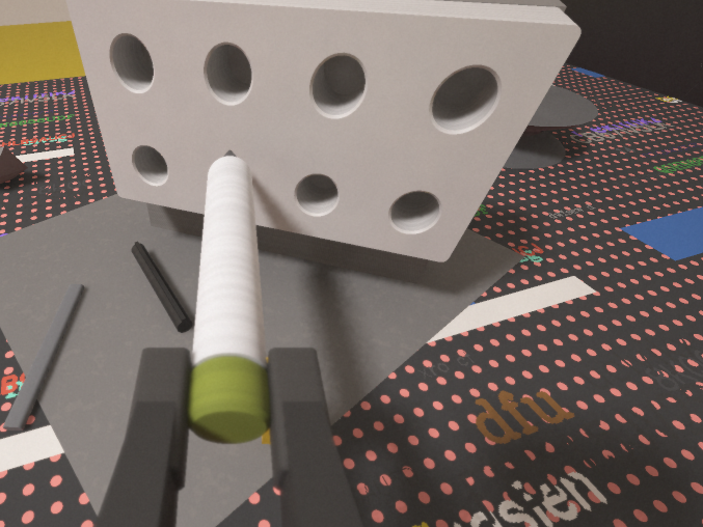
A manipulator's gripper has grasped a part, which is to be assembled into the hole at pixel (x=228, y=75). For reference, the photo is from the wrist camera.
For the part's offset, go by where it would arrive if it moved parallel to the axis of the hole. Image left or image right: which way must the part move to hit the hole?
Image left
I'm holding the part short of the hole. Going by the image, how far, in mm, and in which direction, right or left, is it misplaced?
2.9 mm, right
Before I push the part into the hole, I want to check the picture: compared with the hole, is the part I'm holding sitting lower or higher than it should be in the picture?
lower
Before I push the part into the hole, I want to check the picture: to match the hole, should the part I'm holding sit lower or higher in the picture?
higher
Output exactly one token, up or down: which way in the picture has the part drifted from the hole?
down
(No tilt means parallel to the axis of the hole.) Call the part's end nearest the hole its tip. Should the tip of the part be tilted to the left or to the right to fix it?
The tip should be tilted to the right.
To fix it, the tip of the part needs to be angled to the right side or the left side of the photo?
It needs to be angled to the right side.
